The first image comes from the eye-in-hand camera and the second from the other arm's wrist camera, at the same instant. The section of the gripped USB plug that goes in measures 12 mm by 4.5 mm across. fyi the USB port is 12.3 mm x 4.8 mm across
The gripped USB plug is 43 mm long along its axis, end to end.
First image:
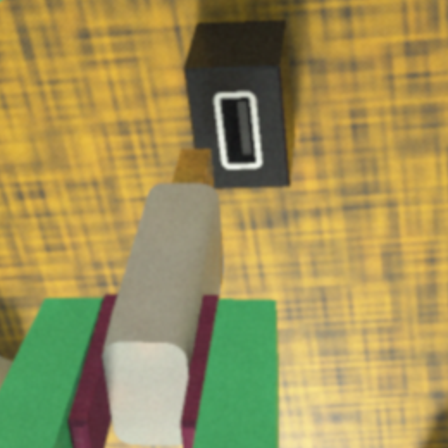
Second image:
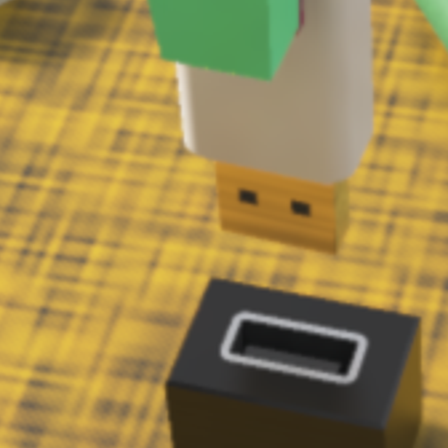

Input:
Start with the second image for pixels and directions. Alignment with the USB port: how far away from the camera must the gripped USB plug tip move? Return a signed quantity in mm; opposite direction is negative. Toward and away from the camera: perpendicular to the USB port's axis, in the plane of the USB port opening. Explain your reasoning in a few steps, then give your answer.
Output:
The second image: tip at [284, 228], USB port at [293, 347]
The first image: tip at [198, 182], USB port at [238, 131]
Let g be the gap along the axis, d the offset away from the second image's camera, and s the offset to the right in the second image
s ≈ -0.1 mm
In the second image it looks 11.4 mm out along the axis: 0.66 g + 0.76 d = 11.4
In the first image it looks -4.4 mm across the axis (right is positive): -0.83 d - 0.55 s = -4.4
Solving: g = 11.1 mm, d = 5.4 mm
=> -5.4
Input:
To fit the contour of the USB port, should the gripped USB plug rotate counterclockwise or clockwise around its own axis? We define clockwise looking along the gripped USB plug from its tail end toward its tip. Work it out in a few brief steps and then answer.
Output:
Across its tip, its midline runs from [227, 215] to [343, 241]
Matched to the USB port, that would run from [226, 217] to [344, 239]
So it's rolled about 3° clockwise
=> counterclockwise
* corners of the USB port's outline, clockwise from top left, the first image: [219, 97], [250, 96], [257, 163], [227, 164]
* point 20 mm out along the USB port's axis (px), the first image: [225, 206]
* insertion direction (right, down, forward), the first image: [0.03, -0.53, 0.85]
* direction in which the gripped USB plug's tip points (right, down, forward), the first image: [0.04, -0.53, 0.85]
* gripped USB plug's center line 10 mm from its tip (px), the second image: [280, 153]
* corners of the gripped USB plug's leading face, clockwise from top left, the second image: [234, 199], [350, 225], [336, 258], [219, 231]
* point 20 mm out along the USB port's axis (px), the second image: [283, 203]
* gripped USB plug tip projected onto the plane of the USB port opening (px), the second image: [290, 306]
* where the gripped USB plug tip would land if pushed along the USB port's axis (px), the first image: [207, 142]
